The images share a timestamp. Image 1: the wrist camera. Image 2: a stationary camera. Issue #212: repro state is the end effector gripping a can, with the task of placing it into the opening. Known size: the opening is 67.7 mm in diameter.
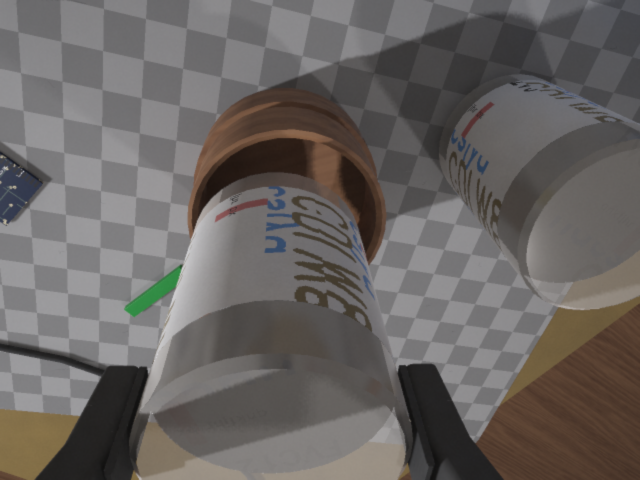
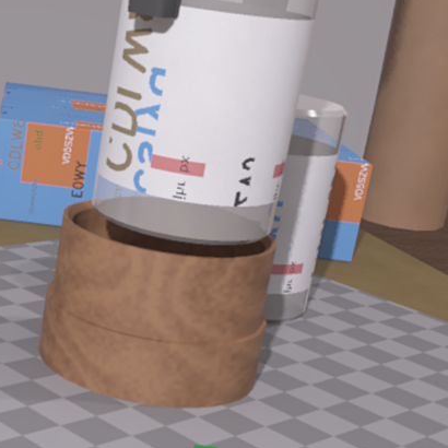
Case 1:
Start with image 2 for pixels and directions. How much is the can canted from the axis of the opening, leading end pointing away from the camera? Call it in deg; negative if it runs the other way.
1
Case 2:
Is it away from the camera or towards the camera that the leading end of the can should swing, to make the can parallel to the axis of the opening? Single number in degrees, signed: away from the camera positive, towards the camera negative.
-1
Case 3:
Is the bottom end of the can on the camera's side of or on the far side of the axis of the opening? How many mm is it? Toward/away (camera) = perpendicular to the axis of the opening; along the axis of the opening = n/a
Camera's side, 6.4 mm
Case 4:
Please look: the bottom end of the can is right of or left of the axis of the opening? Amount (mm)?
Right, 3.3 mm
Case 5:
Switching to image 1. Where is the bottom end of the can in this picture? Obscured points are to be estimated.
(277, 246)
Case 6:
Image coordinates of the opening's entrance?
(288, 226)
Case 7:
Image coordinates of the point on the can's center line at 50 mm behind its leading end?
(276, 338)
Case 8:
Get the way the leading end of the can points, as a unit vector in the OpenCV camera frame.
[-0.07, -0.52, 0.85]
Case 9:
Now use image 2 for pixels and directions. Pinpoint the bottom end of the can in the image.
(180, 219)
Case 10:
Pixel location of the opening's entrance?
(168, 226)
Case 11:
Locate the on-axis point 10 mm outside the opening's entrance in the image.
(173, 198)
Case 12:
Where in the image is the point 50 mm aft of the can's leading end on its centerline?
(206, 72)
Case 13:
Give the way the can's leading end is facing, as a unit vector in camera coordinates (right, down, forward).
[-0.12, 0.93, 0.34]
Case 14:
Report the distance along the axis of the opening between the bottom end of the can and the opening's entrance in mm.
4.8 mm
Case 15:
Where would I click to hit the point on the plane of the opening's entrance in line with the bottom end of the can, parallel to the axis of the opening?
(177, 232)
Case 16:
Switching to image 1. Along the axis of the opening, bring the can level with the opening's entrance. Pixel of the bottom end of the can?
(277, 239)
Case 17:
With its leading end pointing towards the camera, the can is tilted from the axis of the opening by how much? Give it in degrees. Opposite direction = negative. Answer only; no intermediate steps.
1
